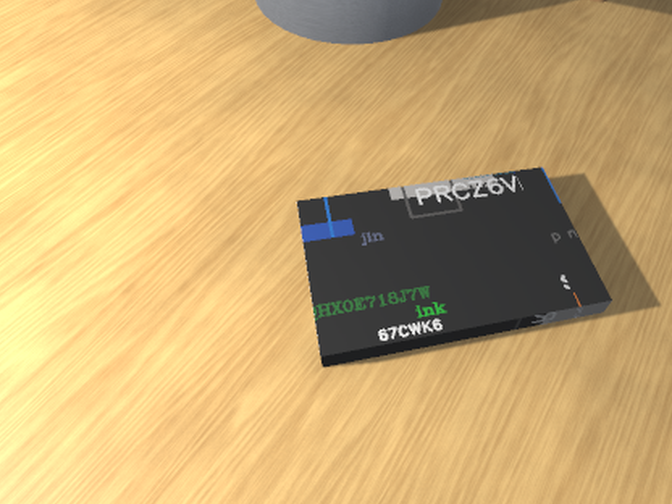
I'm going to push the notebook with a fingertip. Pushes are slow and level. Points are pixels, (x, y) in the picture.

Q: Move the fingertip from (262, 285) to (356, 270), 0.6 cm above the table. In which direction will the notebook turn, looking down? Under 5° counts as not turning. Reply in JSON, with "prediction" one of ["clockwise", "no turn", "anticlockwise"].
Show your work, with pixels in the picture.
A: In the picture, it goes mostly right.
The center of mass is at (445, 255).
The push's line passes through the center of mass.
Pushing right, through the center of mass, slides it with almost no turn.
Answer: {"prediction": "no turn"}
